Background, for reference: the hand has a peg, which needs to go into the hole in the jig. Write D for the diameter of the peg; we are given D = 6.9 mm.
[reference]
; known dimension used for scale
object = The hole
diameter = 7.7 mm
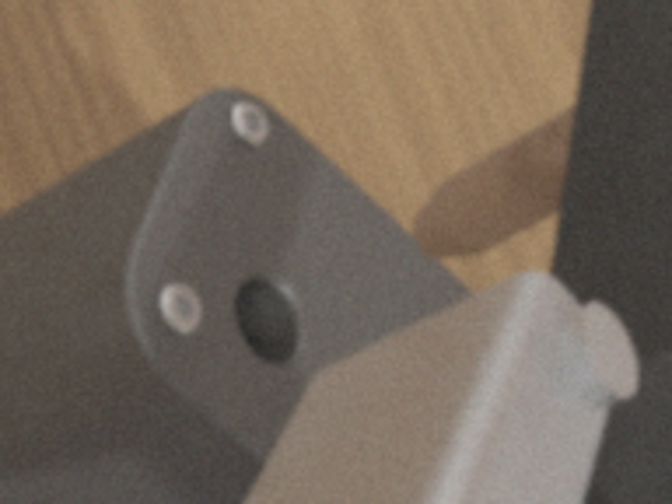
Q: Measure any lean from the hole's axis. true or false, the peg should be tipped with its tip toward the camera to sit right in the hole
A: true
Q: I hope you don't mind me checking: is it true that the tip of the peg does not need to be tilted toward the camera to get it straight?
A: No
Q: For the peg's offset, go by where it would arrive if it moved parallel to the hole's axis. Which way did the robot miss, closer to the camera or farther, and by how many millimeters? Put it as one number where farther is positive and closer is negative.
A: +0.9 mm
